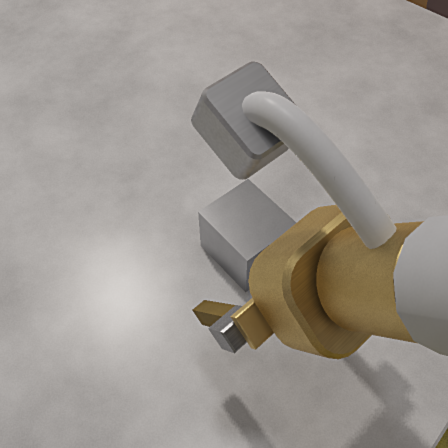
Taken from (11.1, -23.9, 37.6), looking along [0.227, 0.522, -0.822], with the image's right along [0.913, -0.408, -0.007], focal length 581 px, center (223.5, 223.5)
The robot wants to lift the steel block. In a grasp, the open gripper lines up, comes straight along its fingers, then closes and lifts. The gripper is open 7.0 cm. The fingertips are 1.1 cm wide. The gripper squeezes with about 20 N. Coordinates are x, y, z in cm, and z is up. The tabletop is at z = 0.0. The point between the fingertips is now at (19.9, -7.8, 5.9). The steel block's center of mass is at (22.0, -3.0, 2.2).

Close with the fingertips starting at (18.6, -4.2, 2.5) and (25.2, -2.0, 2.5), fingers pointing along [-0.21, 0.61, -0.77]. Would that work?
Yes.
